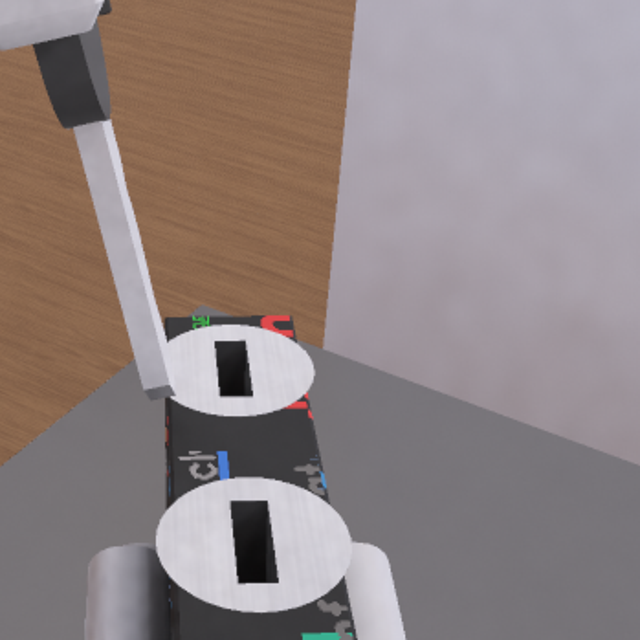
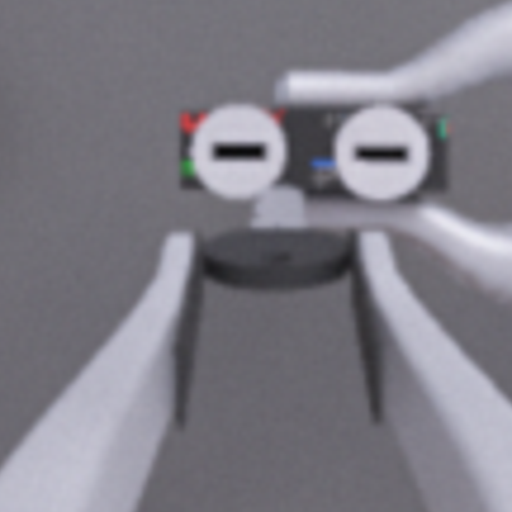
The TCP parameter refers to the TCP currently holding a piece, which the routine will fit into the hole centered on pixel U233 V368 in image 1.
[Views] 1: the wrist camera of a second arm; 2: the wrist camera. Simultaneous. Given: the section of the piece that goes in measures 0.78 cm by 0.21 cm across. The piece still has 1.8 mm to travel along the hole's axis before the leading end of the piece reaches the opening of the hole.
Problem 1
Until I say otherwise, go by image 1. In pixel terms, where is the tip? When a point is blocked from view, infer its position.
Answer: (162, 389)
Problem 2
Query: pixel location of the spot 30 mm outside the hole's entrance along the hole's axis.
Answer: (237, 37)
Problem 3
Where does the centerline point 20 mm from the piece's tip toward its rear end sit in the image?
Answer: (105, 173)
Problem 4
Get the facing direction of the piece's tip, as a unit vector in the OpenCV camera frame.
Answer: [0.22, 0.90, 0.38]
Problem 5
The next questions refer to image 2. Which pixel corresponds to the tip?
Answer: (275, 193)
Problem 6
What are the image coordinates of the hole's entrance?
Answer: (238, 151)
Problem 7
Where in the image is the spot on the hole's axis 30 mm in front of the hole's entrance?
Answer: (231, 151)
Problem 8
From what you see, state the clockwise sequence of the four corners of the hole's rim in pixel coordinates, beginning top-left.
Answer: (210, 141), (267, 142), (266, 161), (210, 160)
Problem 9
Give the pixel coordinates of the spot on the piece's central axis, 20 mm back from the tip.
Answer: (275, 227)
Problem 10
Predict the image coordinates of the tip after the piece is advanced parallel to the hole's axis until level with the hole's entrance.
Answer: (275, 192)
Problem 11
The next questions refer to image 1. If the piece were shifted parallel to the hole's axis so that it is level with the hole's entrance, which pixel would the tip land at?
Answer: (162, 408)
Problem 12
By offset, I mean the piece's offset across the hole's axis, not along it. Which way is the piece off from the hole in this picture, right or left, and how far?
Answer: Left, 6 mm
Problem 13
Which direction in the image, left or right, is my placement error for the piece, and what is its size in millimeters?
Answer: Left, 6 mm
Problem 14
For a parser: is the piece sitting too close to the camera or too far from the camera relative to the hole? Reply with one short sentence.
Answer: It is too close to the camera.
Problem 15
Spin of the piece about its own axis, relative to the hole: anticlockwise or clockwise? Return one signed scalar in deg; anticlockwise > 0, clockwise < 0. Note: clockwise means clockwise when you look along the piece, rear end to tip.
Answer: 1.6
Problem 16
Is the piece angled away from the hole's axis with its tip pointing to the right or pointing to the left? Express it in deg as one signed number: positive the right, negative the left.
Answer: 11.8
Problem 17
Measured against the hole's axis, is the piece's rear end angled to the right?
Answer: no
